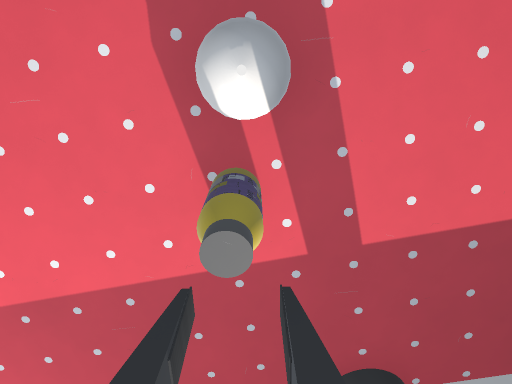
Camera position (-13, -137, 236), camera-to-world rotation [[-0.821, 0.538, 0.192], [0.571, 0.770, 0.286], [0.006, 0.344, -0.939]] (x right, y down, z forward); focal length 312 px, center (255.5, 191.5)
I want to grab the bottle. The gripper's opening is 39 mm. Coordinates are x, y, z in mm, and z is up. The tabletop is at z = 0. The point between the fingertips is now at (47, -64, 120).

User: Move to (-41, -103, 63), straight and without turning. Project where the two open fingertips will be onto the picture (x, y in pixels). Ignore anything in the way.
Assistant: (295, 101) and (368, 100)

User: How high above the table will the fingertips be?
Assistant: 63 mm

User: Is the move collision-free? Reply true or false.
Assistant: true

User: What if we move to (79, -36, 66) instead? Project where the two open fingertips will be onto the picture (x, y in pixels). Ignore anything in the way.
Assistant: (197, 295) and (256, 294)

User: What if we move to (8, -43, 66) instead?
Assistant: (281, 232) and (345, 231)
